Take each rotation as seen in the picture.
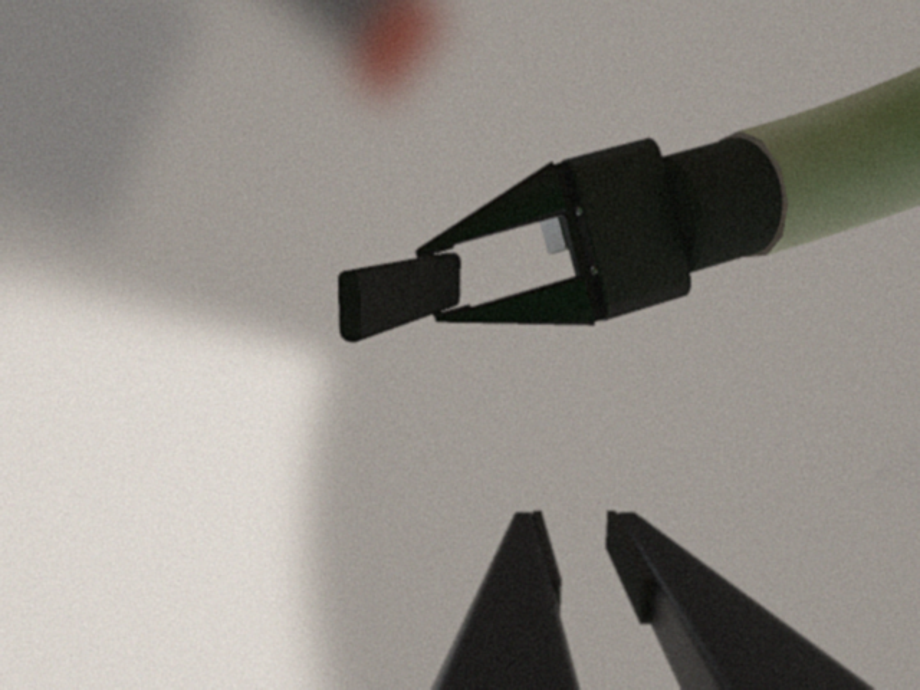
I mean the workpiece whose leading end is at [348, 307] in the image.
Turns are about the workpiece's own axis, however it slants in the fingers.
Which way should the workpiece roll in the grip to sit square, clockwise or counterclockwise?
counterclockwise
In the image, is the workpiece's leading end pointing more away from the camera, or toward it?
toward
